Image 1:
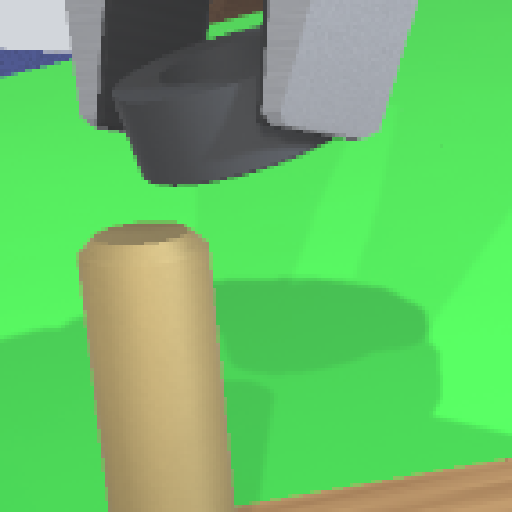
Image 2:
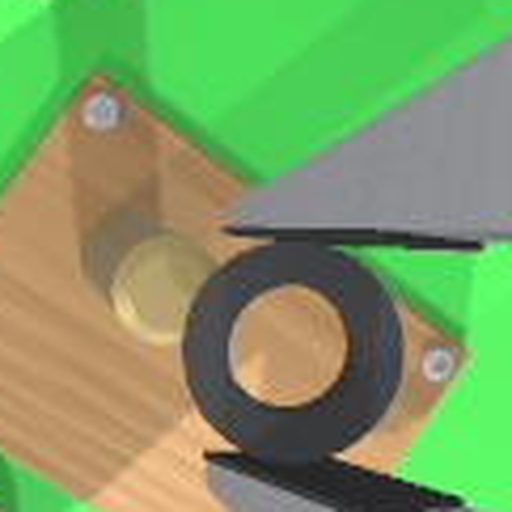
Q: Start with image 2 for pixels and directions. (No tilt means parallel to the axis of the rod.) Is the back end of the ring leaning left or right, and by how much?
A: Left, 11°
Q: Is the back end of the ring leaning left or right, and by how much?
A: Left, 11°
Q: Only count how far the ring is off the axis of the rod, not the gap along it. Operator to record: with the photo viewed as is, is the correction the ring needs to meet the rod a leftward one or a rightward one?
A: Leftward
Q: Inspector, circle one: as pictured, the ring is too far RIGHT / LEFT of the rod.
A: Right
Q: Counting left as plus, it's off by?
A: -13.4 mm
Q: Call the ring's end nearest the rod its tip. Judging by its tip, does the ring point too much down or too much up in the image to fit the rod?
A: down
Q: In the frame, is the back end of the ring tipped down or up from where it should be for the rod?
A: up
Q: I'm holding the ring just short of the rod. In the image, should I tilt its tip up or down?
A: Up
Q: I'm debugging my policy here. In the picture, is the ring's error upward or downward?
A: Downward
